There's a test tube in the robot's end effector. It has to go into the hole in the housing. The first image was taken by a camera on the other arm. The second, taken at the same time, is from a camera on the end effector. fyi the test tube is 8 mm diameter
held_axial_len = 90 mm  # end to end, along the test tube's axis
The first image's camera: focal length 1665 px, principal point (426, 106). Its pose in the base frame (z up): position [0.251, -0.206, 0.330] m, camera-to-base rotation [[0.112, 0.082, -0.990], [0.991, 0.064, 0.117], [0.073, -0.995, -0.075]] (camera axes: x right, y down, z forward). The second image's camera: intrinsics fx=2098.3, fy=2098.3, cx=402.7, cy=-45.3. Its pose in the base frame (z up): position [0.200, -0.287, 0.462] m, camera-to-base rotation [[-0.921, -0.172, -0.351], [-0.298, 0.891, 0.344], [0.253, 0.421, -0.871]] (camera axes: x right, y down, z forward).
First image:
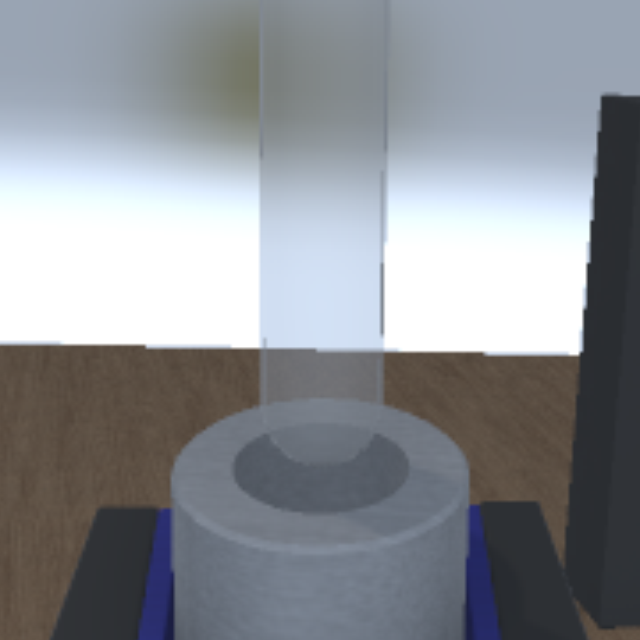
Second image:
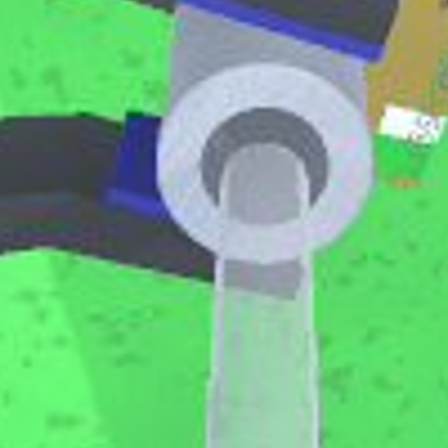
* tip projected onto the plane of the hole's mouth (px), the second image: (264, 167)
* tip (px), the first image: (321, 458)
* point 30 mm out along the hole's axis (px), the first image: (324, 39)
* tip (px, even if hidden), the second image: (264, 169)
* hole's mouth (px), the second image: (264, 167)
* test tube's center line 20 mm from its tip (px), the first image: (323, 181)
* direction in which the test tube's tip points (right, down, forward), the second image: [-0.06, -0.31, 0.95]
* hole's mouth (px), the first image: (321, 466)
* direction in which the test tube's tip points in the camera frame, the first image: [-0.03, 0.95, 0.30]
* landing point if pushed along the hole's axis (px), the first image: (321, 466)
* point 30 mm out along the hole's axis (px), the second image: (263, 318)
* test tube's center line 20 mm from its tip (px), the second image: (263, 265)
